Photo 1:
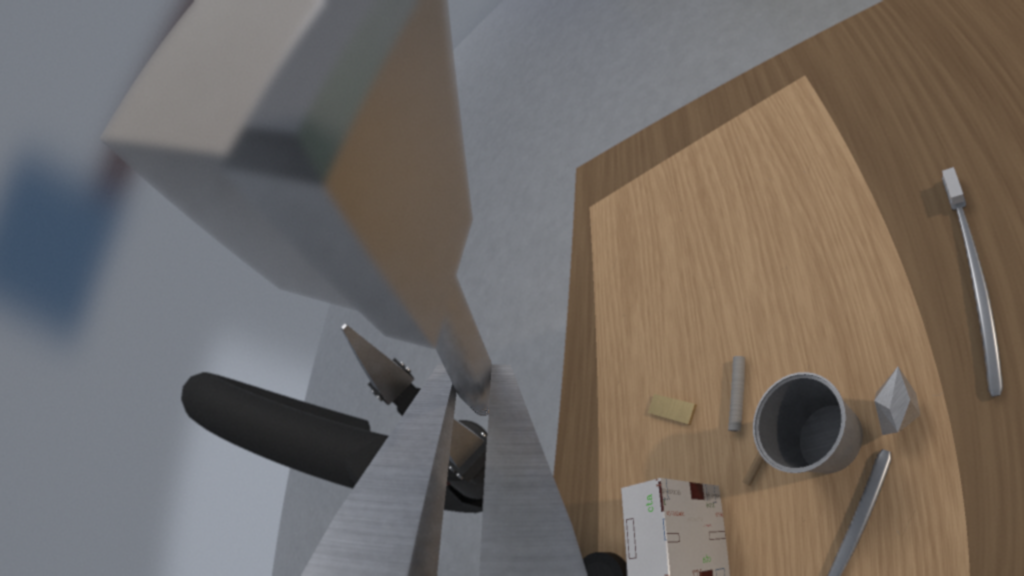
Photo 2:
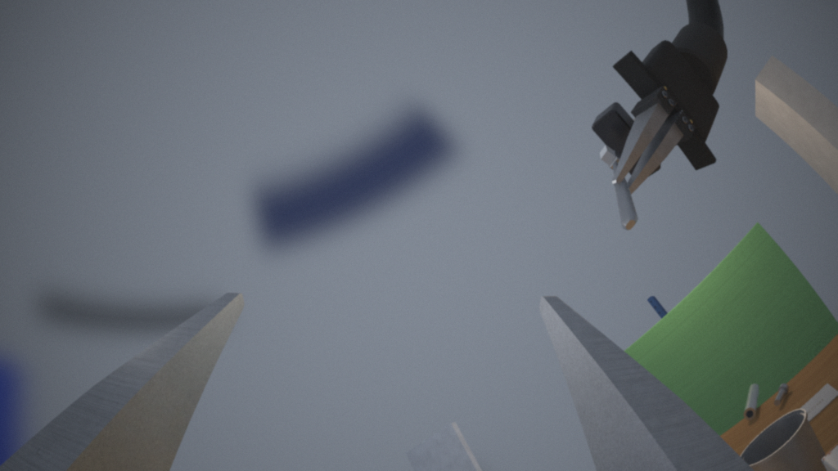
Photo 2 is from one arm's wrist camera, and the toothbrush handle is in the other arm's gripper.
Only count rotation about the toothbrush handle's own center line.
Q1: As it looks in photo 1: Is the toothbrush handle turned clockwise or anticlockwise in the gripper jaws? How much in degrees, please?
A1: clockwise, 13°

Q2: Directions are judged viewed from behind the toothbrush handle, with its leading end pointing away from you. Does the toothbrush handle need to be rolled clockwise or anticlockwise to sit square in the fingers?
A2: anticlockwise

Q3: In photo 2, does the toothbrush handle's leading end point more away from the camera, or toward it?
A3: toward

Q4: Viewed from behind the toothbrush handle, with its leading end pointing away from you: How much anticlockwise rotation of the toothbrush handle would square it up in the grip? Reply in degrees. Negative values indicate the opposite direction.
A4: 13
